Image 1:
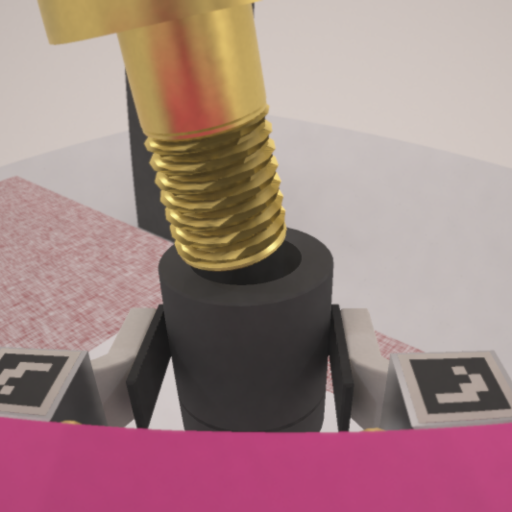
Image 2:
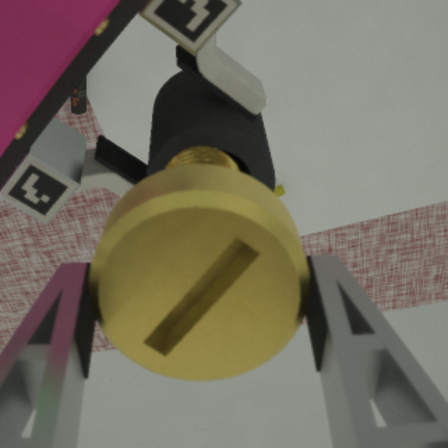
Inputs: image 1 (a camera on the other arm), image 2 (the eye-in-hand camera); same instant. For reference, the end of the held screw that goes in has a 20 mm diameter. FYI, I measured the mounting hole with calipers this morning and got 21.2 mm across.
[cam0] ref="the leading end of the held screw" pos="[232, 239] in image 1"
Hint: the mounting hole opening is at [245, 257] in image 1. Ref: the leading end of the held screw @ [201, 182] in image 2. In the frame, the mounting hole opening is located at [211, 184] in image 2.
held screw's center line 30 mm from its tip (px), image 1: [195, 72]
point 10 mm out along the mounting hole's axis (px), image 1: [243, 207]
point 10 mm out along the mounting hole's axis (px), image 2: [212, 207]
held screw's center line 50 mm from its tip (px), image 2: [199, 286]
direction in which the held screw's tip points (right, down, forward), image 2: [0.04, -0.44, 0.90]
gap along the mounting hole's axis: 5.9 mm
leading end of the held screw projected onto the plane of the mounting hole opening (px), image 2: [201, 170]
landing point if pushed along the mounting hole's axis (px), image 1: [234, 269]
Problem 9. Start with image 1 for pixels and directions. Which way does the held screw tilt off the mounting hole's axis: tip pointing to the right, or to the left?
right
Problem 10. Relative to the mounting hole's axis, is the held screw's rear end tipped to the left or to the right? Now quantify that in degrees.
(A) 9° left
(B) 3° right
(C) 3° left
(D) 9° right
A
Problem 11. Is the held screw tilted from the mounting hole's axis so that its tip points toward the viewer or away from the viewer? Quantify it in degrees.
away, 8°
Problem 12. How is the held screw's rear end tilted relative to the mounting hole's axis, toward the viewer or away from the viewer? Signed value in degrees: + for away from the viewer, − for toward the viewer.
-8
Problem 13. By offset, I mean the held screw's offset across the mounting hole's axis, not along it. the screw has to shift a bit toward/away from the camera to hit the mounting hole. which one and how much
away, 4.6 mm
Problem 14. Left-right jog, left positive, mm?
-2.2 mm
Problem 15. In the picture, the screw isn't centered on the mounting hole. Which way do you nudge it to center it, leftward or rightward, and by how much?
Rightward, 2.2 mm
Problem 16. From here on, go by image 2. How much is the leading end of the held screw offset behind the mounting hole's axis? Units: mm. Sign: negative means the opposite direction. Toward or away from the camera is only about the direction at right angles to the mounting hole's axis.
-4.6
